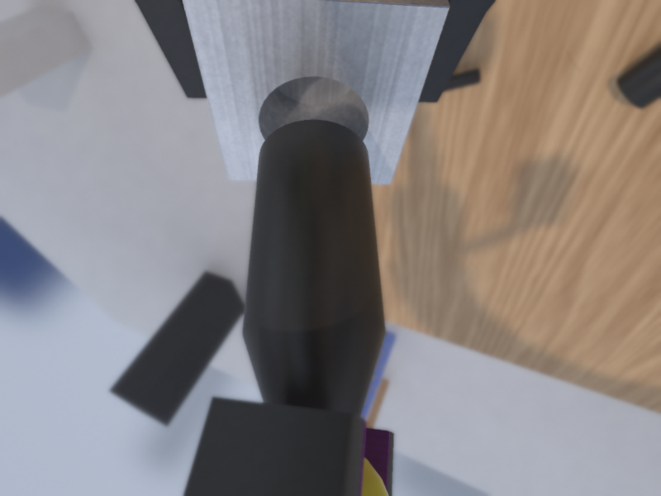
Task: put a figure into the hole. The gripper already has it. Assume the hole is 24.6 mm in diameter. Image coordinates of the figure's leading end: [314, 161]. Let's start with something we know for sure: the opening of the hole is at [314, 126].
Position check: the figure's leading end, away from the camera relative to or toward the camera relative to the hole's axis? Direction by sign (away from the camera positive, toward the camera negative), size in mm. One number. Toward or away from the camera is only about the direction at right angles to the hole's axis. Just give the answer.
3.1
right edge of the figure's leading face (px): [365, 162]
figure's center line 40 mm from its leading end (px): [314, 339]
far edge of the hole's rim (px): [314, 164]
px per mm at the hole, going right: 4.5
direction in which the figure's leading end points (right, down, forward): [-0.02, -0.87, 0.49]

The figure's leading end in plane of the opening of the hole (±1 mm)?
no
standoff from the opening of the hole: 7.8 mm
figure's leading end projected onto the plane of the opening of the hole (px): [314, 136]
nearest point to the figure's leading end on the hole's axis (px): [314, 151]
